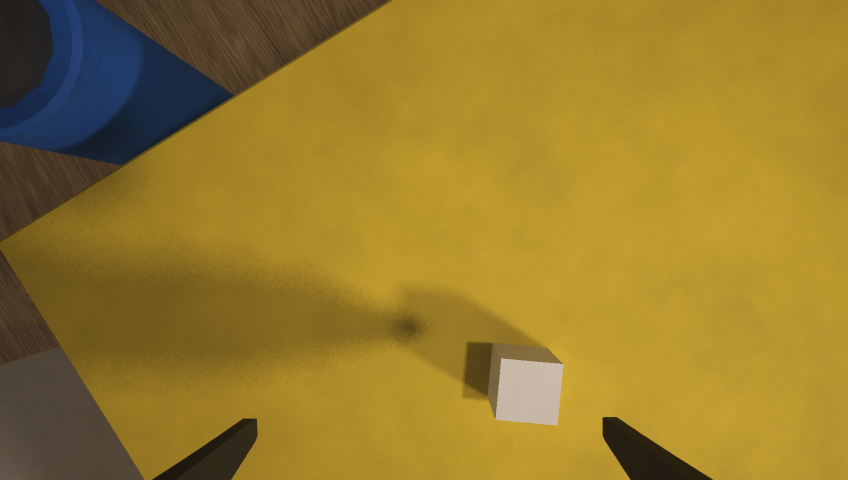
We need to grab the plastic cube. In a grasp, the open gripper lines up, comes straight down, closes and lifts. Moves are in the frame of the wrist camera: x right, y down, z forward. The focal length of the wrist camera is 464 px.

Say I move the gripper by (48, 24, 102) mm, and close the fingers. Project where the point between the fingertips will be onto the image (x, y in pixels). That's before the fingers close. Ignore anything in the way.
(522, 392)

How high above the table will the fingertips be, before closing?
8 mm

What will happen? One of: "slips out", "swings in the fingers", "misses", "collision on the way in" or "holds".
holds
